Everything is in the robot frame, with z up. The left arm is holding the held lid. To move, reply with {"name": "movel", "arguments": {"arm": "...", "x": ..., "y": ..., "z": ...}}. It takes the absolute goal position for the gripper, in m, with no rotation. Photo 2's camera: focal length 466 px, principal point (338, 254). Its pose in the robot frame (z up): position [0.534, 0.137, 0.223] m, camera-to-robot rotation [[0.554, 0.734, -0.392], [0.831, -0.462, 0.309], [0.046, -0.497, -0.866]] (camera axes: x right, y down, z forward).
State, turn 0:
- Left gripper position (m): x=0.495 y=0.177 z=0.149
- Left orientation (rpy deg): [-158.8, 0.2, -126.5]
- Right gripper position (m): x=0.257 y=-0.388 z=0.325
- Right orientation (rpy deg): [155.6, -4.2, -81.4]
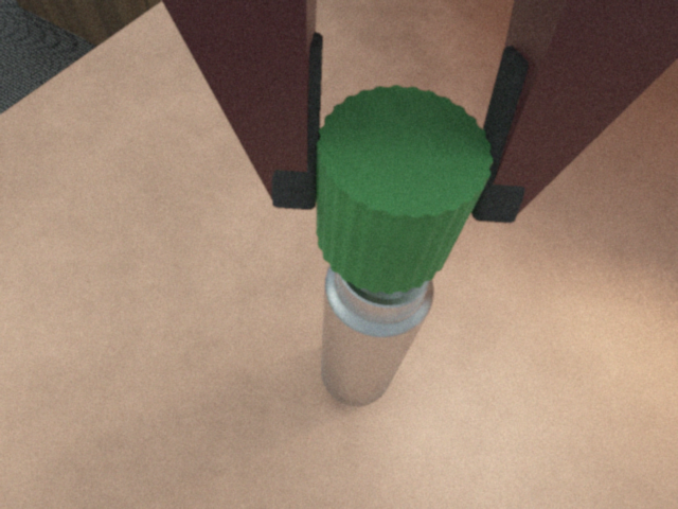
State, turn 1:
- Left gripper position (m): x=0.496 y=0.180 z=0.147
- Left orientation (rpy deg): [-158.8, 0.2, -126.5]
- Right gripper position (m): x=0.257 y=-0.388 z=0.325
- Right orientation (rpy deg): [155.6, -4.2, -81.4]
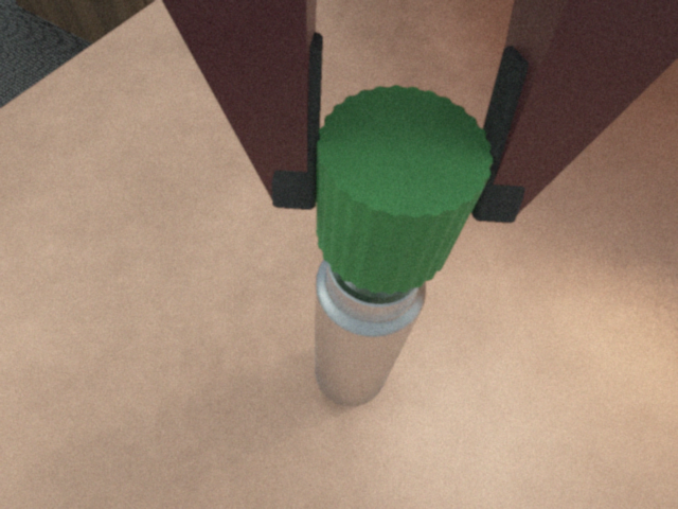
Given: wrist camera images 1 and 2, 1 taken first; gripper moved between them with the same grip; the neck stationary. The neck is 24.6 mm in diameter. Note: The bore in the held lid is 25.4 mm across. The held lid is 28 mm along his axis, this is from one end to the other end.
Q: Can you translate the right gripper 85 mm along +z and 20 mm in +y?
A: {"name": "movel", "arguments": {"arm": "right", "x": 0.257, "y": -0.368, "z": 0.410}}

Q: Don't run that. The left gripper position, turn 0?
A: x=0.495 y=0.177 z=0.149

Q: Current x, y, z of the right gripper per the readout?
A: x=0.257 y=-0.388 z=0.325
